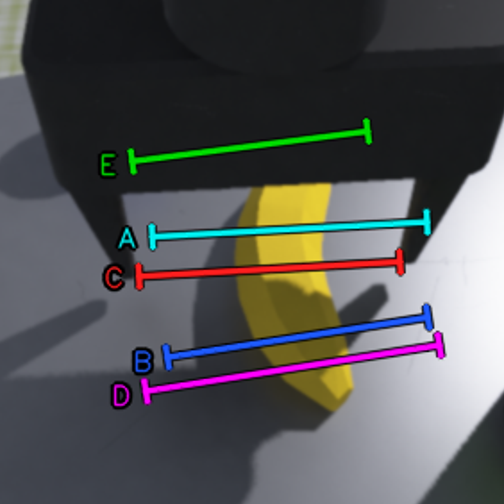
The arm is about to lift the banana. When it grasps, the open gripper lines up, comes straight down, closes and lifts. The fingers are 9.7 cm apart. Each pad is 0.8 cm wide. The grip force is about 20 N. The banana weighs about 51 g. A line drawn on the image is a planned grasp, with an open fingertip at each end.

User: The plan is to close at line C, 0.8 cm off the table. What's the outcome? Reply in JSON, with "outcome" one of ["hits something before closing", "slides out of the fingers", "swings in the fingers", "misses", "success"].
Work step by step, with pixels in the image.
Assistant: Open fingertips: (139, 276) and (400, 261)
Way in: clear.
The fingers overlap it by 2.0 cm from their tips.
Width at the pads: 3.1 cm
Once gripped, the pads press on it head-on.
Weight: about 51 g
Center of mass: (289, 259), 0.4 cm horizontally from the middle of where it's gripped
The pads can hold that.
Answer: {"outcome": "success"}
